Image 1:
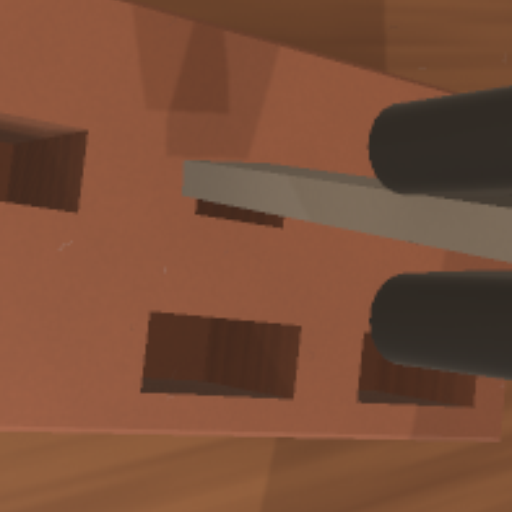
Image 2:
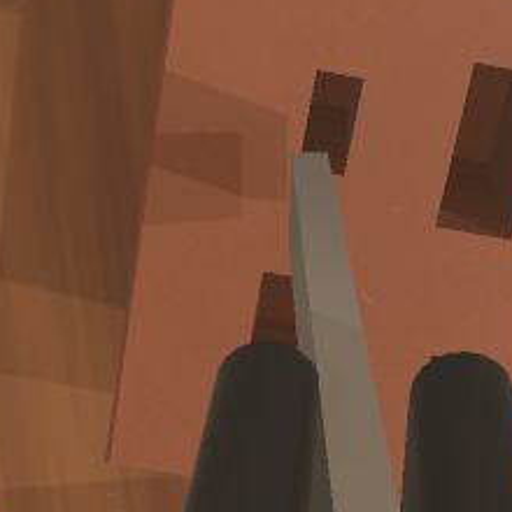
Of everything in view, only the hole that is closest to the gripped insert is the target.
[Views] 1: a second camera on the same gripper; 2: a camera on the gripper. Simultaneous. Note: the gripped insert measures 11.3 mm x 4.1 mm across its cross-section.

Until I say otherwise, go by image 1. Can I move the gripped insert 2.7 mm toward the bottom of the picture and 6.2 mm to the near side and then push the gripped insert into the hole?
Not yet. That move goes the wrong way. Swing the gripped insert's tail end 7° toward the top of the picture, pivoting on its tip. Twist it 8° clockwise, as seen from its tail end. Move the gripped insert 2.7 mm toward the bottom of the picture and 6.2 mm to the far side. Then push it straight in.
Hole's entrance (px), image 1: [242, 199]
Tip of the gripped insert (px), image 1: [225, 178]
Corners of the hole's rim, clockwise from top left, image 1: [200, 168], [287, 185], [283, 228], [195, 214]
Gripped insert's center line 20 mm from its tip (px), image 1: [319, 194]
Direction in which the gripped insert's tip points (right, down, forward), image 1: [-0.60, -0.13, 0.79]
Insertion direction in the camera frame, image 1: [-0.62, 0.00, 0.79]
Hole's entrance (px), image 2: [330, 123]
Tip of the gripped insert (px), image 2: [307, 195]
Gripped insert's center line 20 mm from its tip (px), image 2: [320, 289]
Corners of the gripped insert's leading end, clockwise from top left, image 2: [291, 150], [327, 150], [323, 238], [288, 239]
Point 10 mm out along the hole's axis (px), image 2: [327, 157]
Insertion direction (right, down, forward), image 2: [0.02, -0.29, 0.96]
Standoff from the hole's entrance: 6.6 mm
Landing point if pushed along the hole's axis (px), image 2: [310, 171]
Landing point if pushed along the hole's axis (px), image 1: [197, 181]

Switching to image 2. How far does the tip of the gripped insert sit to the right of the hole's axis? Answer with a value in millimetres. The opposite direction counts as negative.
-1.7
